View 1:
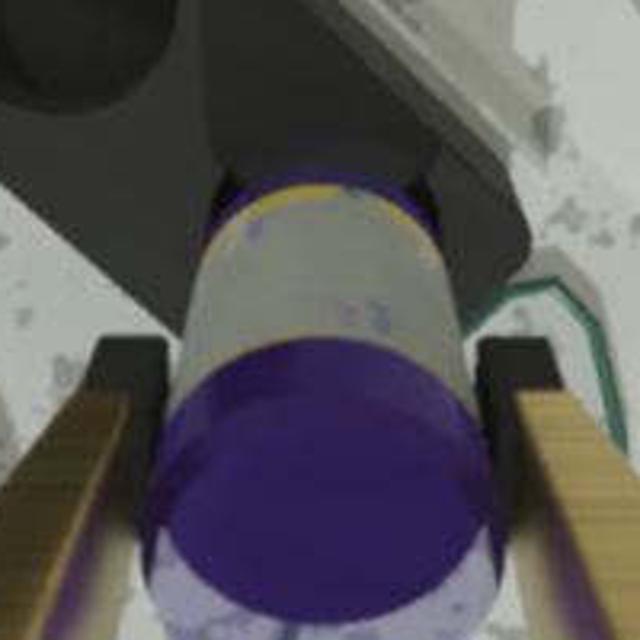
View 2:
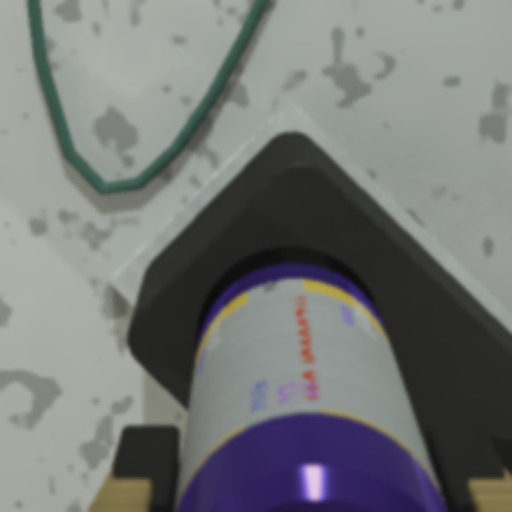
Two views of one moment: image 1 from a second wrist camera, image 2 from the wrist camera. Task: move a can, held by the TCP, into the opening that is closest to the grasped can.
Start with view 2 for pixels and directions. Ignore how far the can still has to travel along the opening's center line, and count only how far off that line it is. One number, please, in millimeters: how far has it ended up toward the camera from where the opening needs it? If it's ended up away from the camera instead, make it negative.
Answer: +1.3 mm
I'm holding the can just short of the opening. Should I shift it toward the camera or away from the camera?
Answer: I should shift it away from the camera.
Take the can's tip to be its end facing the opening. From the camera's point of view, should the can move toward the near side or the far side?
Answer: Toward the far side.
